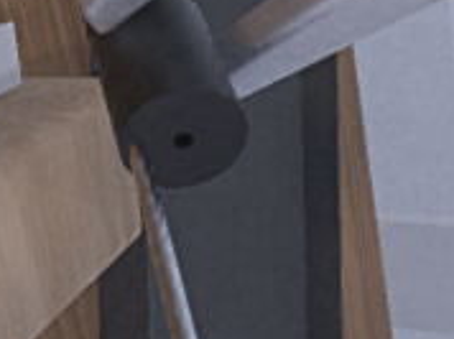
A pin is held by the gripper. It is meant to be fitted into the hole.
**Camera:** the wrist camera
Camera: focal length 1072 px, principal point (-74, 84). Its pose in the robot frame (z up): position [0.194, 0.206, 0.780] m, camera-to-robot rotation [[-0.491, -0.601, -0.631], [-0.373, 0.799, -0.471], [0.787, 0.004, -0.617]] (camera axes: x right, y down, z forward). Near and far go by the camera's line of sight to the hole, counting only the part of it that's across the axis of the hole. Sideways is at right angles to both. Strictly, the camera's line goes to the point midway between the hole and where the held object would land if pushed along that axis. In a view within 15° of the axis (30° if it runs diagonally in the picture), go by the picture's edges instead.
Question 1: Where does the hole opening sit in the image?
(183, 140)
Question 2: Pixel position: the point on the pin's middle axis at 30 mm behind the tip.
(180, 324)
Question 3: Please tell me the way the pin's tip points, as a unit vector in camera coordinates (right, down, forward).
[0.01, -0.55, 0.84]
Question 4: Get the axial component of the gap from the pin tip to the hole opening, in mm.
0.2 mm
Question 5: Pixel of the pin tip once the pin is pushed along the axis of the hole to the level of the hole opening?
(134, 137)
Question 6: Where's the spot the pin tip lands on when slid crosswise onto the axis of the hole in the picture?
(183, 141)
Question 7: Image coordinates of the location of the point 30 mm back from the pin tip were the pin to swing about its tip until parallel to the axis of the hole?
(192, 337)
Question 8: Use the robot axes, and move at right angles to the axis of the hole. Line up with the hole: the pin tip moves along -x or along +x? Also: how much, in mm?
-x, 3.5 mm
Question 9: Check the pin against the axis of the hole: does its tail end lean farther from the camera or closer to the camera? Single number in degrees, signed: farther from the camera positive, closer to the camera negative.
-4
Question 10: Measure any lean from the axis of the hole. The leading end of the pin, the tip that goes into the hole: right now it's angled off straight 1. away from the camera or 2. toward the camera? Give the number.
1
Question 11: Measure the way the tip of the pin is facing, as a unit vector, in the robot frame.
[-0.20, -0.84, -0.51]
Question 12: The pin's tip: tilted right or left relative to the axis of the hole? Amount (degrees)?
right, 1°
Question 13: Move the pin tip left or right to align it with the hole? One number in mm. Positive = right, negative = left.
5.4
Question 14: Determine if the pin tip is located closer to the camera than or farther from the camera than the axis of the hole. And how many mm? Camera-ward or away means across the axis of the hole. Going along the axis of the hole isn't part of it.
closer, 2.7 mm
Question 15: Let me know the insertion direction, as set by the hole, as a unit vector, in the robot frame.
[-0.13, -0.84, -0.52]
